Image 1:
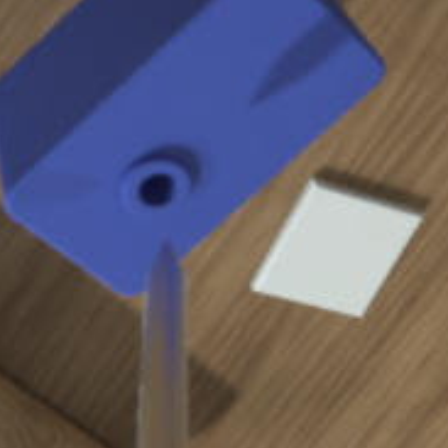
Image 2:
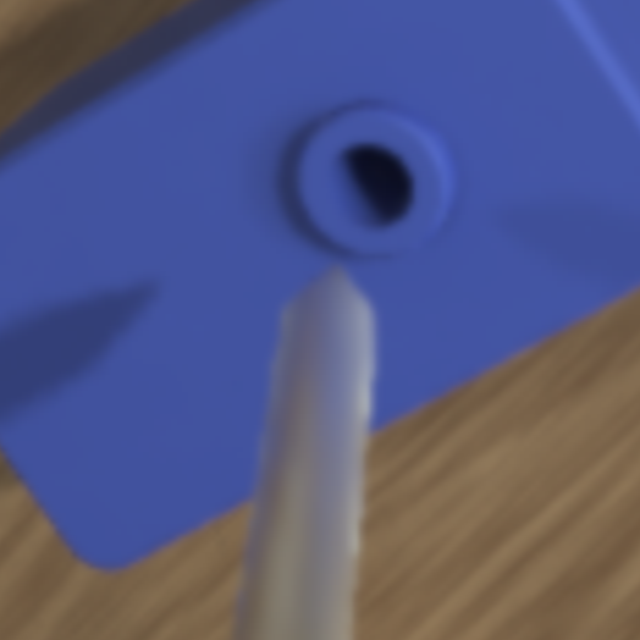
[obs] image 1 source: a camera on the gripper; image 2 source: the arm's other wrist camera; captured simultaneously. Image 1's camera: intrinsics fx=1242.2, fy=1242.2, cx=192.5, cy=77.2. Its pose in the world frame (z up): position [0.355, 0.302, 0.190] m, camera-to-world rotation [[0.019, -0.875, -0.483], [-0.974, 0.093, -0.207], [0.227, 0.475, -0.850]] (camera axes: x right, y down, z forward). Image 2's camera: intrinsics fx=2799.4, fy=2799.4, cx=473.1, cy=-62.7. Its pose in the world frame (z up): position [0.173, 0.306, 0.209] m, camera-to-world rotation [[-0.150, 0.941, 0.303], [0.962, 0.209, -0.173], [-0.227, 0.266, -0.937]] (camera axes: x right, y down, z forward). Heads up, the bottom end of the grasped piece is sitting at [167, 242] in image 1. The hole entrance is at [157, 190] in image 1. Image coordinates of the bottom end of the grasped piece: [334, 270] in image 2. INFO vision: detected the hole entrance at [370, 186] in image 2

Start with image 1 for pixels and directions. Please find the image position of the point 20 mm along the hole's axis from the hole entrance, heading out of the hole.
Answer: [186, 269]
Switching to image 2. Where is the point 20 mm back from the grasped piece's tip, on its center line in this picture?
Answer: [317, 411]
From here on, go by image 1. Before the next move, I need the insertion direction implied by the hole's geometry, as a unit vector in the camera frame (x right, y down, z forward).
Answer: [-0.23, -0.47, 0.85]
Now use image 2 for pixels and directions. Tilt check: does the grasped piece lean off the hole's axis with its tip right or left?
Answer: Left
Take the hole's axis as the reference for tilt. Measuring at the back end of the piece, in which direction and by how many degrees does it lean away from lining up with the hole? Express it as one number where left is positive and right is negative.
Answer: -13.1°
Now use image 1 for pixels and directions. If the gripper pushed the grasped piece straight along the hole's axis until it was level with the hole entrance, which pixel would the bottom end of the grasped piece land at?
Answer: [148, 189]
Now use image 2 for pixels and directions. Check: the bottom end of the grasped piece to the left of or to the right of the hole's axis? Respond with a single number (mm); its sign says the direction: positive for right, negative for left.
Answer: +1
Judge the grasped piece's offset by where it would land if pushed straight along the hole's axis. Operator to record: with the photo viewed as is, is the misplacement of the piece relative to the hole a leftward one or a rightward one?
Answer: Rightward
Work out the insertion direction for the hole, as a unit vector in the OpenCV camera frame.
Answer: [0.23, -0.27, 0.94]
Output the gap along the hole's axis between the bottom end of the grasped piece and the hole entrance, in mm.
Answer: 14 mm
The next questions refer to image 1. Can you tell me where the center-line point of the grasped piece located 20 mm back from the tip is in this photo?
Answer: [164, 337]
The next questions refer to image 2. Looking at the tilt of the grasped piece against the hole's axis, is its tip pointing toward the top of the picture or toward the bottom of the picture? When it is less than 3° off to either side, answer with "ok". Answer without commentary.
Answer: ok
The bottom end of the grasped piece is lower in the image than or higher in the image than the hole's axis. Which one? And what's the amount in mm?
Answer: Lower, 1 mm
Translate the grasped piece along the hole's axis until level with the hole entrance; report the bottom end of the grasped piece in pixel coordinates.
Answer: [389, 195]
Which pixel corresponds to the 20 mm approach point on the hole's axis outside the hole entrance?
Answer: [286, 299]
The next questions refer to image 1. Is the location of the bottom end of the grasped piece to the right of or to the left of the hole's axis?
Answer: Left
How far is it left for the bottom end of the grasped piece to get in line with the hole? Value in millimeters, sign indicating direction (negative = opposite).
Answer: -1
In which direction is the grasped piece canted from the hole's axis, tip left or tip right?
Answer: Right
